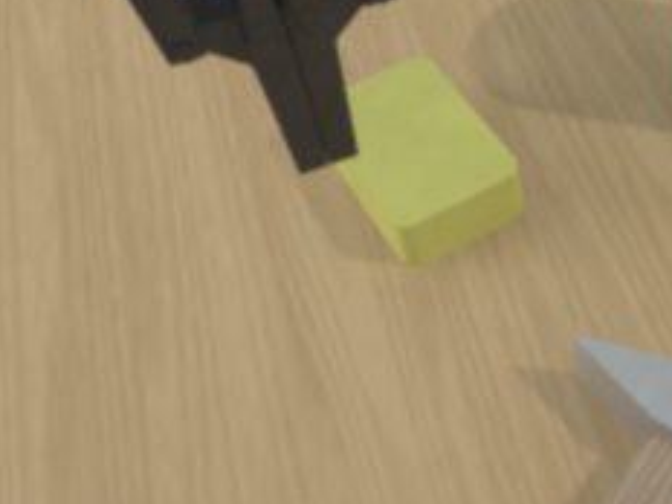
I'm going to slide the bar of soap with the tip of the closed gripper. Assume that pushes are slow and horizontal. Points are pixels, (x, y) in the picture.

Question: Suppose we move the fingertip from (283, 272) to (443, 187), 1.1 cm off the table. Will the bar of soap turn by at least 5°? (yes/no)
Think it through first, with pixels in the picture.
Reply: In the picture, it goes mostly right.
The center of mass is at (417, 156).
The push's line passes below the center of mass.
Pushing right, below the center of mass, turns it counterclockwise.
Answer: yes
